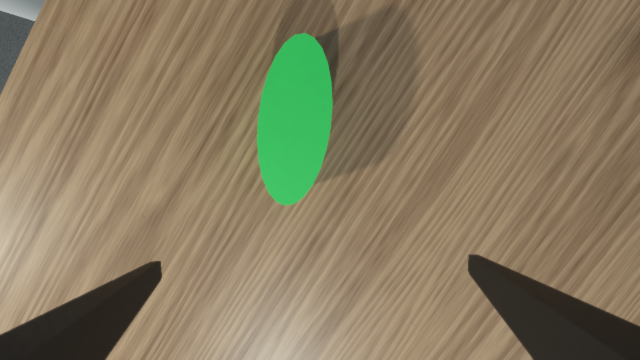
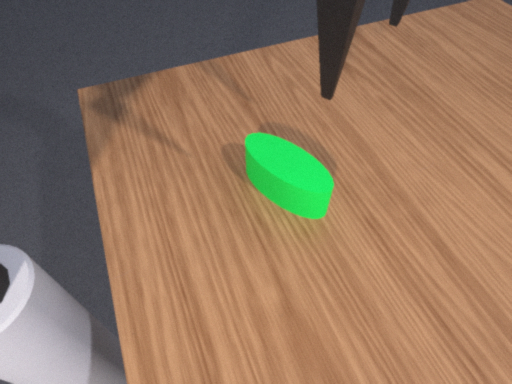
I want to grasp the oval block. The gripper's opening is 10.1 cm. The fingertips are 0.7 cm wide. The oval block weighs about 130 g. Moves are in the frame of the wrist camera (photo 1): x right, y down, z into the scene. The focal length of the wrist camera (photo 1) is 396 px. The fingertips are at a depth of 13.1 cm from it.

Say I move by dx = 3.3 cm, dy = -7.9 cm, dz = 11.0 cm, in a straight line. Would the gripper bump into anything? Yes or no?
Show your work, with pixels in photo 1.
Path of the gripper's tip: [315, 265] to [372, 96]
Height above the table: 15.6 cm to 3.4 cm
After 13.3 cm, a finger hits the oval block at [285, 107].
Answer: Yes

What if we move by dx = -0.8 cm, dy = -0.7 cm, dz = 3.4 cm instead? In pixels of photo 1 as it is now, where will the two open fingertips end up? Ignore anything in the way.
[176, 232] and [419, 227]

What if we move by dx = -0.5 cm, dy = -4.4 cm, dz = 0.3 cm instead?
[151, 135] and [451, 130]

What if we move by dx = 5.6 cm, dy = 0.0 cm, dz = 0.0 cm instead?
[331, 269] and [636, 262]

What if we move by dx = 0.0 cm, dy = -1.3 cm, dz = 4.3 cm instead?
[201, 217] and [431, 212]

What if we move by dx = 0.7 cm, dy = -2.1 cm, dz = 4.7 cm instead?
[218, 197] and [443, 193]

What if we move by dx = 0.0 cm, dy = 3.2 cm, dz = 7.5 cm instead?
[219, 299] and [414, 294]
